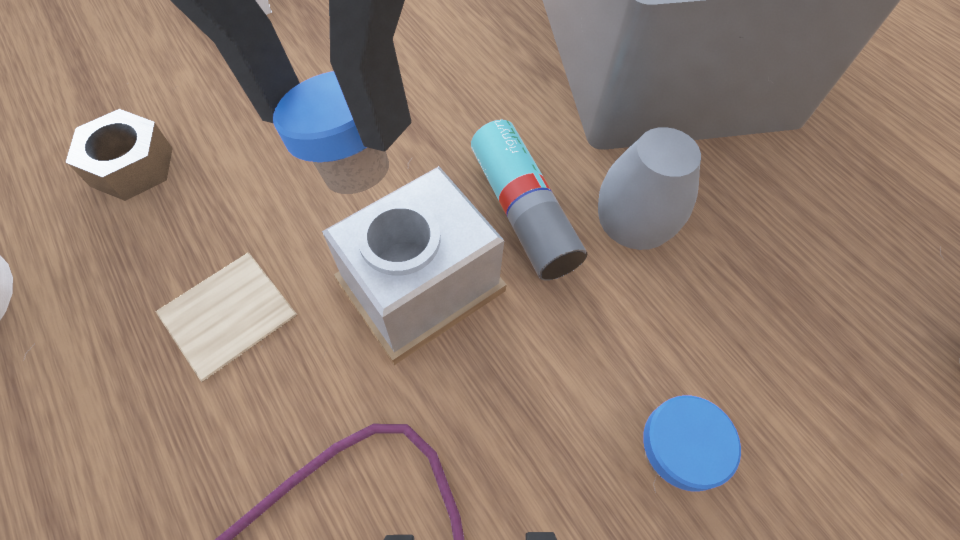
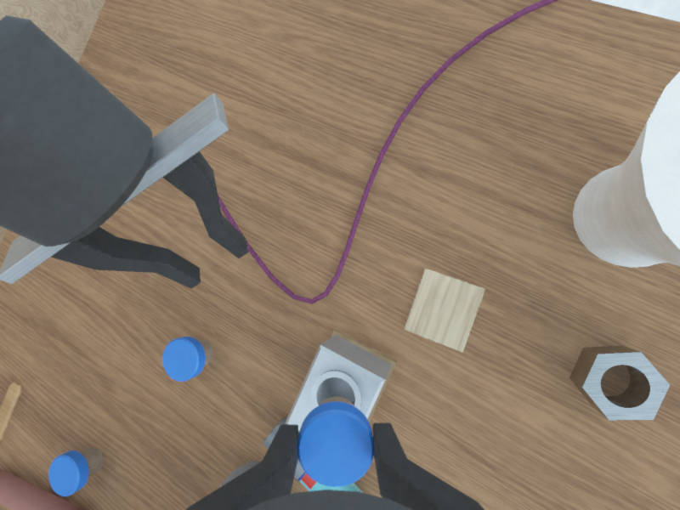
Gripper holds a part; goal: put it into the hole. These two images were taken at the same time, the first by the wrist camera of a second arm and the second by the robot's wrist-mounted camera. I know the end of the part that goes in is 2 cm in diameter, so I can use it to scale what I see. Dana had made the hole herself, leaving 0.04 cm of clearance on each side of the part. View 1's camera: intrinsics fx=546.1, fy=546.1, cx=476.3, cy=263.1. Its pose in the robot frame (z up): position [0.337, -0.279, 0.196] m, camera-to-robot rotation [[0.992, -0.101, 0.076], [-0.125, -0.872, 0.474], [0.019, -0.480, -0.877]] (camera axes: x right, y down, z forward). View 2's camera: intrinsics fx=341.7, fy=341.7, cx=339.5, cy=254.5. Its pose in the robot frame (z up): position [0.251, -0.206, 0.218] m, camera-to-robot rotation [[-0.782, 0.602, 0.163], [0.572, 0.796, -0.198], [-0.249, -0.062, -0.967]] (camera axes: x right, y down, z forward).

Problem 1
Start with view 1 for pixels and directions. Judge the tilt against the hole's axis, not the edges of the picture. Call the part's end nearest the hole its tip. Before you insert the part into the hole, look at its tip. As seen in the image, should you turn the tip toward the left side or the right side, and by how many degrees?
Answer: The left side, 7 degrees
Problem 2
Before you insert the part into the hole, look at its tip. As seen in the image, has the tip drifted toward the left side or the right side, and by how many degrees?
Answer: The right side, 7 degrees
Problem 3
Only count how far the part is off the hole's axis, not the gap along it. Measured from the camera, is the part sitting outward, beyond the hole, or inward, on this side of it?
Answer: Outward
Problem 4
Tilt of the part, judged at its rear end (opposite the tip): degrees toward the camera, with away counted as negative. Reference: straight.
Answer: -13°
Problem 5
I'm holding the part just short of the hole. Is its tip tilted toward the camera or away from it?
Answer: Toward the camera.
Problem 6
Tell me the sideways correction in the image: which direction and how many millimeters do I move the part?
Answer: Right, 7.7 mm
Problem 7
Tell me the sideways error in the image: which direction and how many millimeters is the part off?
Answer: Left, 7.7 mm
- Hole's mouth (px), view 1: (398, 234)
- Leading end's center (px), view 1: (357, 170)
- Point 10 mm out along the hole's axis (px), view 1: (395, 217)
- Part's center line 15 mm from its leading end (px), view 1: (337, 127)
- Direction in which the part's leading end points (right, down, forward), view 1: [0.16, 0.62, 0.76]
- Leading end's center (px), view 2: (336, 418)
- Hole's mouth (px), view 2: (335, 397)
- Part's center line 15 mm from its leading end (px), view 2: (335, 437)
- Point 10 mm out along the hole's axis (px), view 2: (330, 404)
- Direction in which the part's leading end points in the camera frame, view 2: [0.00, -0.01, 1.00]
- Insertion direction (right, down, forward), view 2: [0.25, 0.06, 0.97]
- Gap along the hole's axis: 30.2 mm
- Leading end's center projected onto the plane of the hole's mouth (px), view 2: (351, 394)
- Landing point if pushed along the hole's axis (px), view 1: (373, 228)
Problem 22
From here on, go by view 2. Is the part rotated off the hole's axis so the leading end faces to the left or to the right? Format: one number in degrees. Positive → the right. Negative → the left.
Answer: -14
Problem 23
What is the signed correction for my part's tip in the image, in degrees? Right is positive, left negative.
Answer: 14°
